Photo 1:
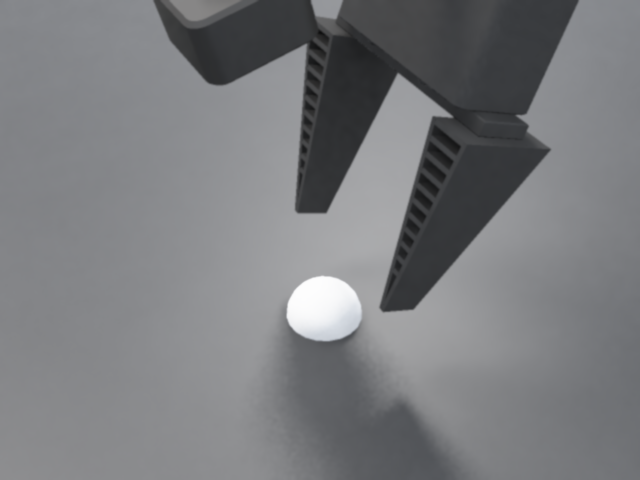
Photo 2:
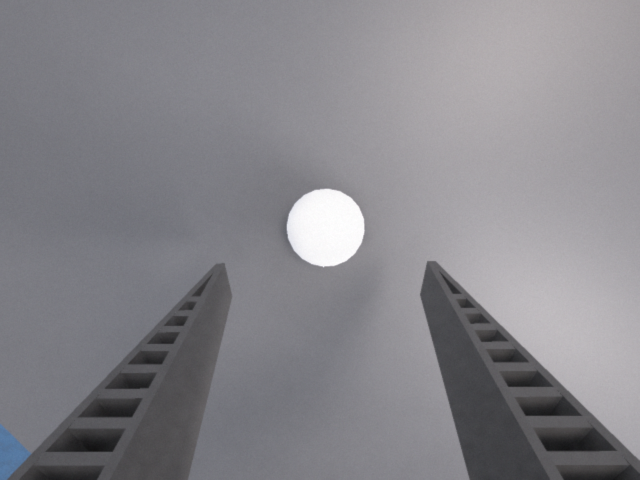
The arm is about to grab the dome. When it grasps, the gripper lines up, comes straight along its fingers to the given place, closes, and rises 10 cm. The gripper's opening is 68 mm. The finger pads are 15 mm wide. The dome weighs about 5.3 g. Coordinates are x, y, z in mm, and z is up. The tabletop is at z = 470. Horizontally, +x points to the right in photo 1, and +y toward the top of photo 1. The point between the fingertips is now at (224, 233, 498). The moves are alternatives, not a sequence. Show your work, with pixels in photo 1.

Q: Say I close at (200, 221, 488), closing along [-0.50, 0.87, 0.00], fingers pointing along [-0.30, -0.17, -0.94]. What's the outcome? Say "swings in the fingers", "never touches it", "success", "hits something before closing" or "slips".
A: Open fingertips: (256, 248) and (335, 346)
Their height above the table: 18 mm
Way in: clear.
Between the pads: nothing. They close 1 mm to the side of it.
Answer: never touches it

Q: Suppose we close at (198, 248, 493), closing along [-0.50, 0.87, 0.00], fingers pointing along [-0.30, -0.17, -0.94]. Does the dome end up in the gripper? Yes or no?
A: Open fingertips: (256, 201) and (330, 288)
Their height above the table: 23 mm
Way in: clear.
Between the pads: nothing. They close 5 mm short of it.
Answer: No

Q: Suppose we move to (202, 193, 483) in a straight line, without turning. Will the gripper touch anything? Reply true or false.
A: Path of the gripper's tip: (350, 257) to (297, 352)
Height above the table: 28 mm to 13 mm
Nothing is in the way.
Answer: false

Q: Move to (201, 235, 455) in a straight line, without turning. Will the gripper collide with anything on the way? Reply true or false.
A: Path of the gripper's tip: (350, 257) to (296, 325)
Height above the table: 28 mm to -15 mm
After 30 mm, a finger hits the table at (296, 254).
Answer: true

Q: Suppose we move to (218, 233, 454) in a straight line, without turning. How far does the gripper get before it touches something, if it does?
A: Path of the gripper's tip: (350, 257) to (335, 331)
Height above the table: 28 mm to -16 mm
After 26 mm, a finger hits the table at (318, 256).
Answer: About 26 mm
